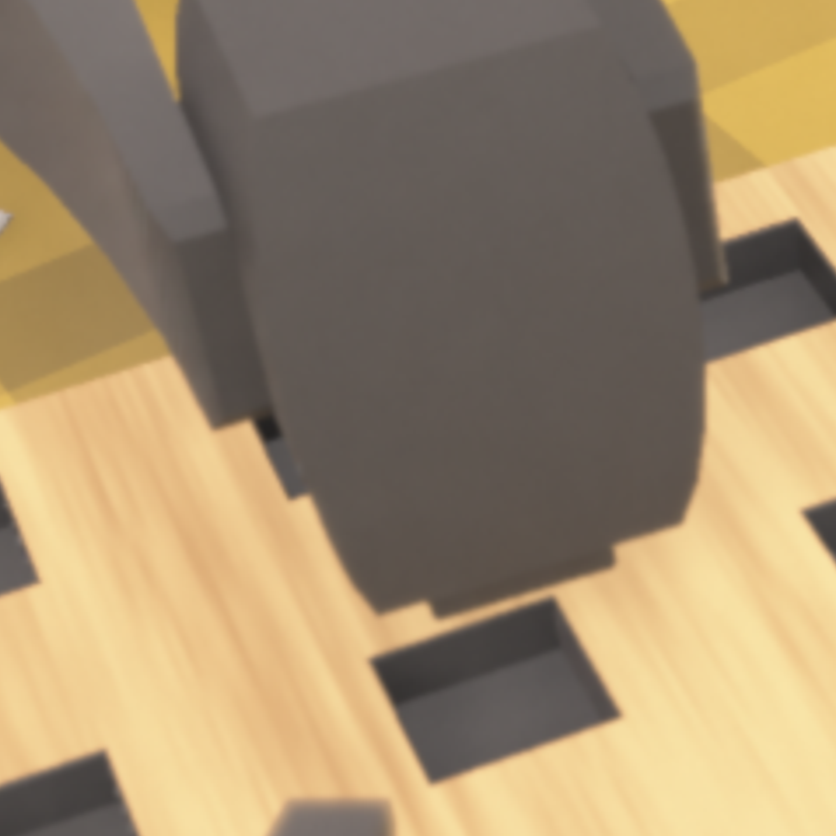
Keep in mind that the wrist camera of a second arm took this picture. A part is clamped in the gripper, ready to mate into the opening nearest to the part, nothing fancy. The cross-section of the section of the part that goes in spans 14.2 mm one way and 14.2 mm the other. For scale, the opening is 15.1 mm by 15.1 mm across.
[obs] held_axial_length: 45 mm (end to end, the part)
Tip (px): [501, 545]
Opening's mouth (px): [493, 687]
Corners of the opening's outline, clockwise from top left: [371, 659], [551, 597], [619, 716], [432, 782]
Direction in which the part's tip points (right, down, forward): [0.11, 0.74, 0.67]
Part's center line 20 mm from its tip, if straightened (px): [460, 332]
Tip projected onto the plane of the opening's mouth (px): [522, 651]

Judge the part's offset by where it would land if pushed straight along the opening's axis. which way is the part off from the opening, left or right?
right

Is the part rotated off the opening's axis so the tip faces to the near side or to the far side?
Near side

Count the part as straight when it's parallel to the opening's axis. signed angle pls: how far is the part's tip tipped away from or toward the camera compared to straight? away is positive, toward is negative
-4.3°

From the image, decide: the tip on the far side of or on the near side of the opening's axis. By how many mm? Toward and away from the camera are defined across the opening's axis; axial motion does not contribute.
3.4 mm to the far side

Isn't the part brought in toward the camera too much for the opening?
No

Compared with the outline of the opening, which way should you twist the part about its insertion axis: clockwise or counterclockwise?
Twist it counterclockwise.

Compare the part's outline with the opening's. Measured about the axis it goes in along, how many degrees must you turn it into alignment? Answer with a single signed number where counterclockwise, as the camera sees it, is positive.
+3.1 degrees

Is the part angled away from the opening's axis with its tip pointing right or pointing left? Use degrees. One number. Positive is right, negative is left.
0.6
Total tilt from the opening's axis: 4.4°
